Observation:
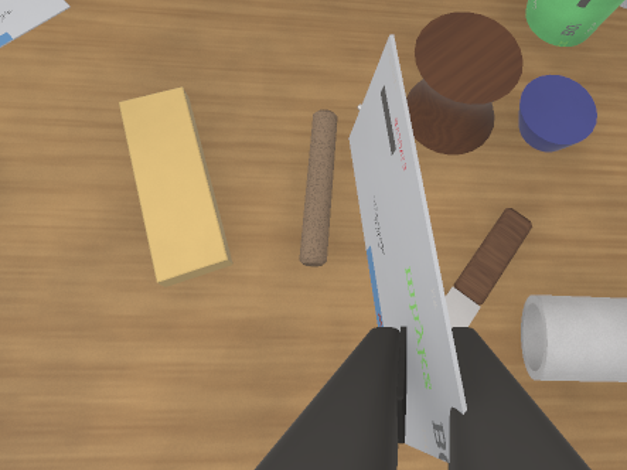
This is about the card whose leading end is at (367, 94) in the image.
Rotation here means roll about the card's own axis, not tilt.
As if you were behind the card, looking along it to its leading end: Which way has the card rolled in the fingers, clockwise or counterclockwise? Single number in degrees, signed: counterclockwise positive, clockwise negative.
-17
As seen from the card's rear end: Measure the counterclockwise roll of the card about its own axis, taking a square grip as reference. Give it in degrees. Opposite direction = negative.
-17
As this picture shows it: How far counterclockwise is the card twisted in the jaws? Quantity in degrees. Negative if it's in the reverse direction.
-17
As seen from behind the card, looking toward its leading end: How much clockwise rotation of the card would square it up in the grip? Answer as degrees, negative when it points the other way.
-17
